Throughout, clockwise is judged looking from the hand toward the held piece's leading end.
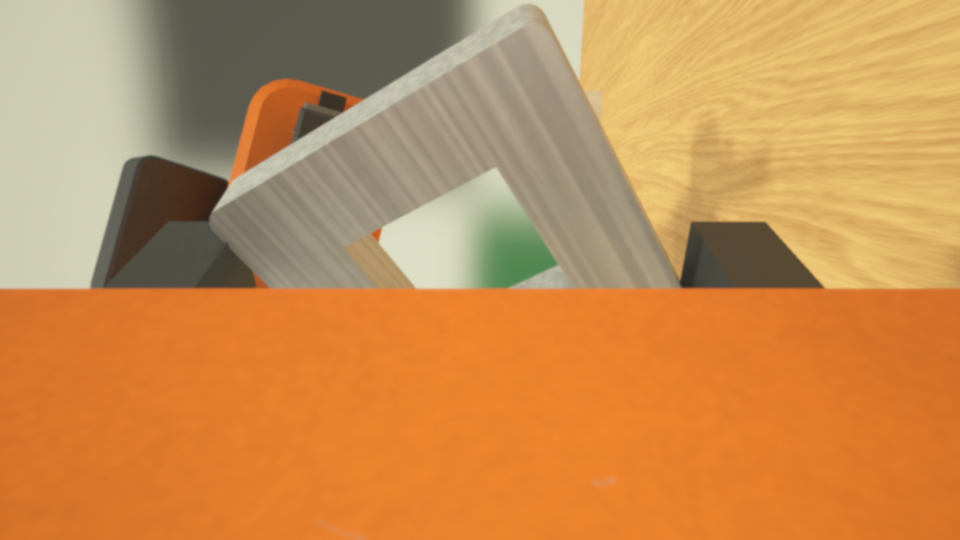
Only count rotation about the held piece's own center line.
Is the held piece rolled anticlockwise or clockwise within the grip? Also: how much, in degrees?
31° anticlockwise
